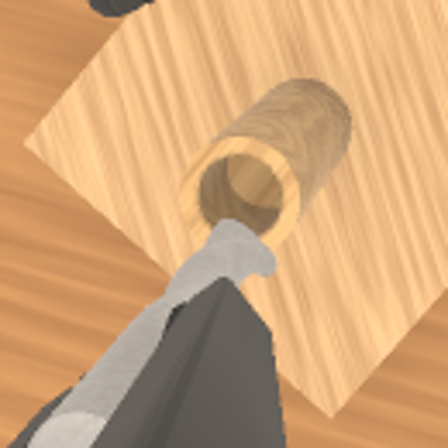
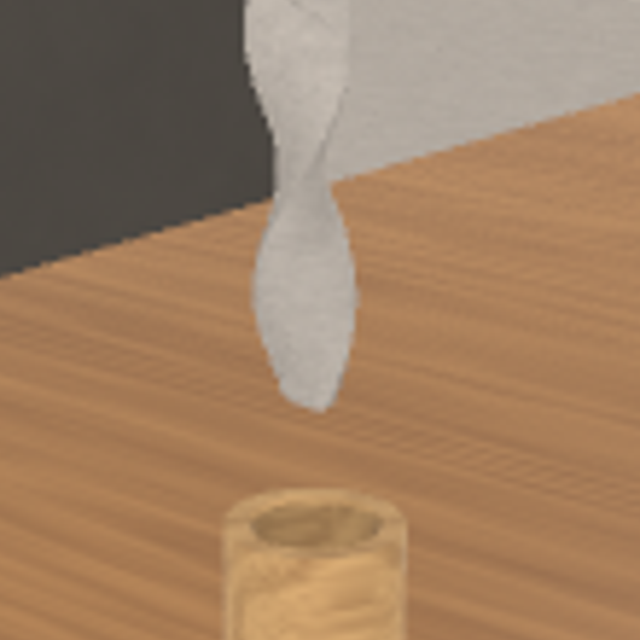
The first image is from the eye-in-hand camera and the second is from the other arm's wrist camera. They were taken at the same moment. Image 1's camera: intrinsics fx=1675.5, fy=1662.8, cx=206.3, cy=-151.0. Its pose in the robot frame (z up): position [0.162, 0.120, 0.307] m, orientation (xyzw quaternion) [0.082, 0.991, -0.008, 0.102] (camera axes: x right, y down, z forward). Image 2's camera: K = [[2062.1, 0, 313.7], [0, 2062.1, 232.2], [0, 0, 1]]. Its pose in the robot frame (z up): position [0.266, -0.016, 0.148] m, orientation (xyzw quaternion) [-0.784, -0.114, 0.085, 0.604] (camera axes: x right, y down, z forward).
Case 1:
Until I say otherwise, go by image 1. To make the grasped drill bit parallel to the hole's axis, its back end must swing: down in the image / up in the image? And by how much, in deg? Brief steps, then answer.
Leading end at x=246, y=247
10 mm back along its center line: x=233, y=263
If it were straight, that would be at x=232, y=265
The difference has a component of 1.4 px up in the image
At about 7.55 px/mm, that's 1.4 / 7.55 = 0.2 mm
Its back end leans asin(0.2 / 10) = 1° that way, so its leading end points down in the image
Final answer: 1 degree down

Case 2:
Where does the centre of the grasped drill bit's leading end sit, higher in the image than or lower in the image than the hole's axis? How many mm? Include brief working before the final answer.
Leading end at x=246, y=247, hole at x=239, y=197
Gap along the axis ≈ 11.3 mm
Pushed straight in, it lands at x=260, y=228
Its miss has a component of 30.3 px down in the image
Scale that way ≈ 6.89 px/mm
Offset = 30.3 / 6.89 = 4.4 mm
Final answer: 4.4 mm lower
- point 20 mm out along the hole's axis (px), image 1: x=211, y=228
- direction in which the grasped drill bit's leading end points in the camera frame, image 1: [0.18, 0.02, 0.98]
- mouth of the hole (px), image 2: x=314, y=522
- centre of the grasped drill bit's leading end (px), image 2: x=306, y=392
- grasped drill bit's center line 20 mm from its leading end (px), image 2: x=301, y=194
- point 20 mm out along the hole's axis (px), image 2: x=315, y=324
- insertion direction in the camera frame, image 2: [0.00, 0.97, 0.25]
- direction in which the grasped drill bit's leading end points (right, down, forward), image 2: [0.02, 0.96, 0.26]
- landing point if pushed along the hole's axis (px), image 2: x=306, y=501
